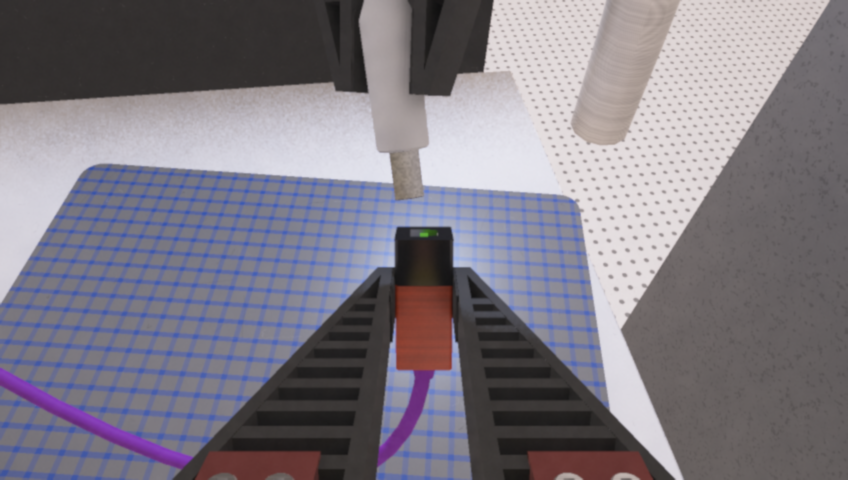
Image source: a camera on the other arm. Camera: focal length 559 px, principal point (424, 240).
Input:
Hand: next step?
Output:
Swing the held workpiece's back end 7 deg to the right, pivoting on its tip. Twist it 4 deg clockwise, as seen from its back end. Shift the held workpiece 3.9 mm to the right and 14.0 mm away from the viewer. Then slide it straight in.
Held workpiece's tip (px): (409, 196)
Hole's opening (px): (423, 232)
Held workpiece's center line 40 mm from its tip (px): (388, 30)
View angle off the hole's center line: 77 deg
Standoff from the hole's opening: 12.9 mm
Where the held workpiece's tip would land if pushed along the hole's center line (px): (409, 245)
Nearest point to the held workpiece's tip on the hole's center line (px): (423, 187)
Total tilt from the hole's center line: 7 deg
